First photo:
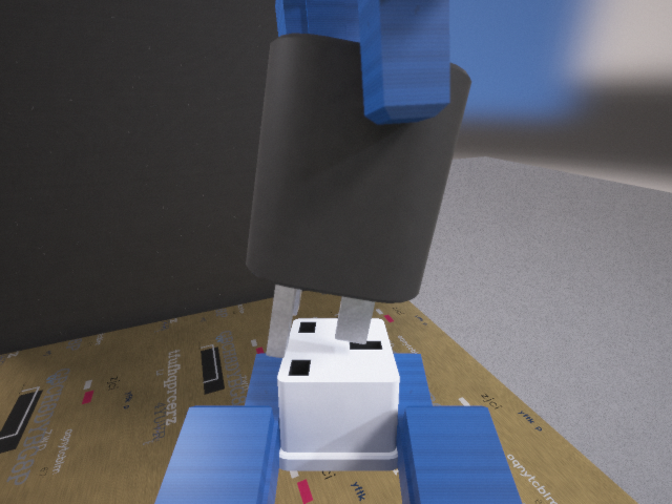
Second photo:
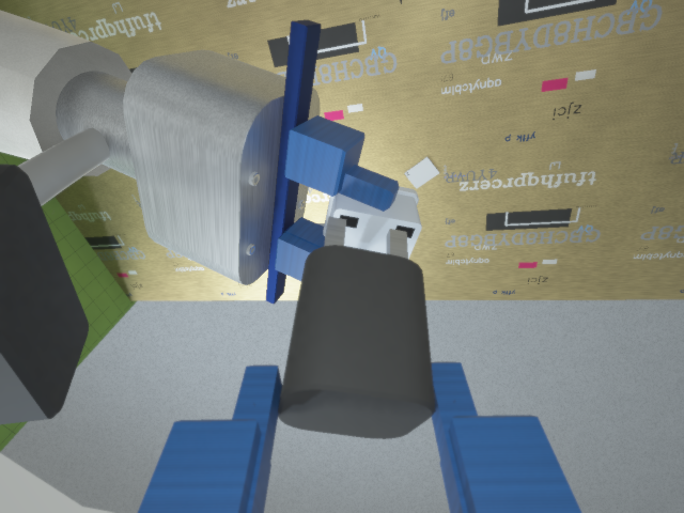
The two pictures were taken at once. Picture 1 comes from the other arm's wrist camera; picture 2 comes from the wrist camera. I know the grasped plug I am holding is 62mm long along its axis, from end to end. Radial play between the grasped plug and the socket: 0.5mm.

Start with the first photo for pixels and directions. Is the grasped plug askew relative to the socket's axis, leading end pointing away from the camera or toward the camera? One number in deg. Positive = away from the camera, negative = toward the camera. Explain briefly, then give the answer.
If it were straight, the grasped plug would be seen about 63° from end-on
It's seen about 62° from end-on
Its rear end leans 63 - 62 = 1° toward the camera, so its leading end points away from the camera
Answer: 1

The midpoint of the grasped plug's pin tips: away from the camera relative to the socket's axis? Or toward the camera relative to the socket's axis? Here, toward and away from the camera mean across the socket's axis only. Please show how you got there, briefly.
The first photo: leading end at (321, 334), socket at (338, 345)
The second photo: leading end at (360, 244), socket at (370, 245)
Let g be the gap along the axis, d the offset away from the first photo's camera, and s the offset to the right in the first photo
s ≈ -4.5 mm
In the first photo it looks 2.6 mm out along the axis: 0.87 g + 0.48 d + 0.01 s = 2.6
In the second photo it looks -3.7 mm across the axis (right is positive): 0.96 d - 0.26 s = -3.7
Solving: g = 5.8 mm, d = -5.1 mm
Answer: toward

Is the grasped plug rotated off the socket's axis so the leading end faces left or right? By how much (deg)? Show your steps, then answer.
Leading end at (321, 334)
50 mm back along its center line: (357, 133)
If it were straight, that would be at (318, 130)
The difference has a component of 38.8 px right
At about 4.5 px/mm, that's 38.8 / 4.5 = 8.6 mm
Its rear end leans asin(8.6 / 50) = 10° that way, so its leading end points left
Answer: 10 degrees left

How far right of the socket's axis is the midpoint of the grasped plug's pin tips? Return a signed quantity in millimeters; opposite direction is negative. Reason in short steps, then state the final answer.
Leading end at (321, 334), socket at (338, 345)
Gap along the axis ≈ 5.9 mm
Pushed straight in, it lands at (321, 354)
Its miss has a component of 16.8 px left
Scale that way ≈ 3.71 px/mm
Offset = 16.8 / 3.71 = 4.5 mm
Answer: -4.5
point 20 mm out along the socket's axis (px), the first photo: (338, 276)
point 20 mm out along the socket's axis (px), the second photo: (372, 280)
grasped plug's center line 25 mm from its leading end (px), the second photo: (357, 299)
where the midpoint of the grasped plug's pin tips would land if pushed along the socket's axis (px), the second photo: (360, 234)
